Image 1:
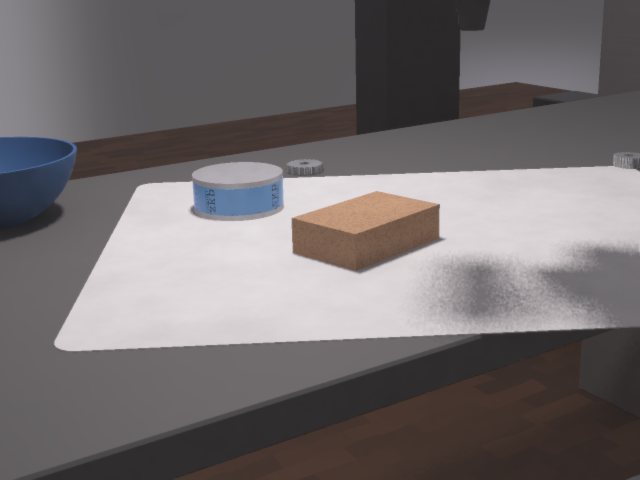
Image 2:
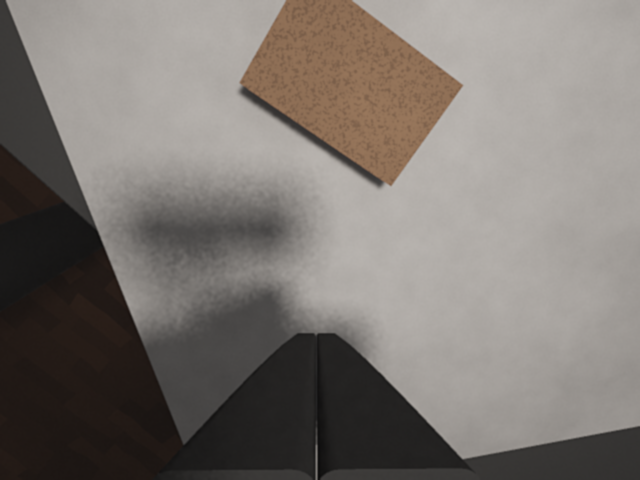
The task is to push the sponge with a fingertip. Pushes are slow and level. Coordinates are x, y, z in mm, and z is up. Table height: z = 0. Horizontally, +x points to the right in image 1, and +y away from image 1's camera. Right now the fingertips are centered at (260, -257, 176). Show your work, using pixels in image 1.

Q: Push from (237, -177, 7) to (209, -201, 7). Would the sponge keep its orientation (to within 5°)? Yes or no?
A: Center of mass: (367, 228)
Path: (427, 219) to (396, 228)
The line of the push goes through the center of mass.
That leaves almost no lever to turn it.
Answer: Yes
